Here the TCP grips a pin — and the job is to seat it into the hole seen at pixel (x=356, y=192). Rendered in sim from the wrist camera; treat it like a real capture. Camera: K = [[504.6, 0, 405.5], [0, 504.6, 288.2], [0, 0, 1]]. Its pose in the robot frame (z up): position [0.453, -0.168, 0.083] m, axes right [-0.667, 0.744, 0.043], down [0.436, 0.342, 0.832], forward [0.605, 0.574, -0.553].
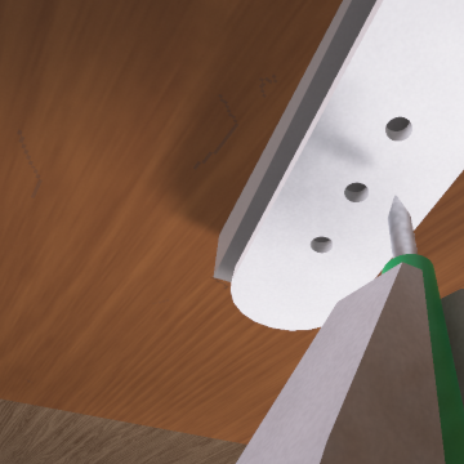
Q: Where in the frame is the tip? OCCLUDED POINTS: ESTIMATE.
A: (395, 196)

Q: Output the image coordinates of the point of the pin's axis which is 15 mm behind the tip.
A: (404, 250)

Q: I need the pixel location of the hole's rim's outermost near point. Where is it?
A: (355, 182)

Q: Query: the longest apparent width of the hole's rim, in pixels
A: 25 px

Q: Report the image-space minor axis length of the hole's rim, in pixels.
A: 20 px

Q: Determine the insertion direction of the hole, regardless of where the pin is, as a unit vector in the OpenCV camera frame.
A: [-0.12, -0.75, 0.65]

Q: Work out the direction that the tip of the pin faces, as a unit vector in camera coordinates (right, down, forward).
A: [-0.11, -0.74, 0.66]

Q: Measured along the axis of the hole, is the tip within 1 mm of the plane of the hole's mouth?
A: No

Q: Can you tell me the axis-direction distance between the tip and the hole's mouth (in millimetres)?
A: 6.3 mm

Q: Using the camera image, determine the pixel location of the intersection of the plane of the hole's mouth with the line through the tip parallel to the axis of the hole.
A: (392, 176)

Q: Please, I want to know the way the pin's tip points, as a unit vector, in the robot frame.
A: [0.15, 0.04, -0.99]

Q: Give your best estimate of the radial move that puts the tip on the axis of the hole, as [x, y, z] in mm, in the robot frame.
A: [7.3, -3.4, 1.0]

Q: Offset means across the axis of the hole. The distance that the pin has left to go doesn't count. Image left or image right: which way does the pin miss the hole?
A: Image right

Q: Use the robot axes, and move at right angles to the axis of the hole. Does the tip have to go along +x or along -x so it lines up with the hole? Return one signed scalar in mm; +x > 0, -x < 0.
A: 7.3

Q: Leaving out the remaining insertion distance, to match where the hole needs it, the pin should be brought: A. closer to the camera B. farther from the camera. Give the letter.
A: B

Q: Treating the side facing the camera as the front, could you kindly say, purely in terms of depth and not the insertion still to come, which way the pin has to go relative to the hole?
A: Toward the back
